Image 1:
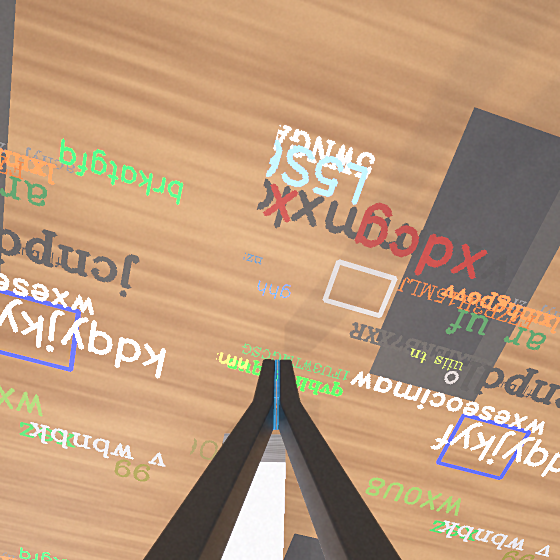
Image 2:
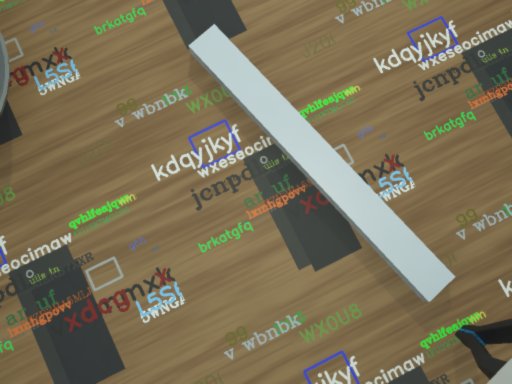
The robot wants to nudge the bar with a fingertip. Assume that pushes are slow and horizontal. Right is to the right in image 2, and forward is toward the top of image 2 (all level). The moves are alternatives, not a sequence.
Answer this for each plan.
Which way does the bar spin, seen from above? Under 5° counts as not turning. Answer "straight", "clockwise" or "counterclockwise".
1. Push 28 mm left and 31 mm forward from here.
straight
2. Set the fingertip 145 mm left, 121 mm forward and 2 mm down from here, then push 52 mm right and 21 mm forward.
straight
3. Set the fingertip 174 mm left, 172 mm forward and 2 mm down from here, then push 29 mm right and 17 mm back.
straight
